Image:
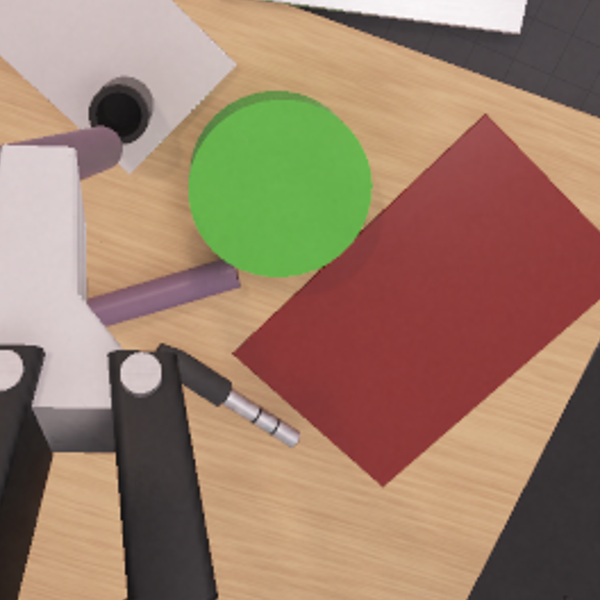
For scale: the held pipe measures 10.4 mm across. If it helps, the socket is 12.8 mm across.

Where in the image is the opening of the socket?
[118, 115]
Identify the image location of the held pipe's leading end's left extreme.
[79, 148]
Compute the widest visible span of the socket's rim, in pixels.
46
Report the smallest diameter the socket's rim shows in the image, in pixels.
45
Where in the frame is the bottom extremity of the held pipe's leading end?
[100, 170]
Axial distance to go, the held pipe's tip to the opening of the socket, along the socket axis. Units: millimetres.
Unclear when looking along the axis: probably 30 to 54 mm. A side view would help.
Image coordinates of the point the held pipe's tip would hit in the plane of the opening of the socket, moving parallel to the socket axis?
[118, 120]
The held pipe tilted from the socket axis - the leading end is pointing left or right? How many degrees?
8 degrees right
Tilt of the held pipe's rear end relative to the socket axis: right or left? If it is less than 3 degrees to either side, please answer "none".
left
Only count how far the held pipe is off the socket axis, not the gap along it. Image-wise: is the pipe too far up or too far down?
Too far down
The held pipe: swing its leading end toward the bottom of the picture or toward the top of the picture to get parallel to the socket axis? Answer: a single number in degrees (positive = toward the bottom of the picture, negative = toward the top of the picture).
-7
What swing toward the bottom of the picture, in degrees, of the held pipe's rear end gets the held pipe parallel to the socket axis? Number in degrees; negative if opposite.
7
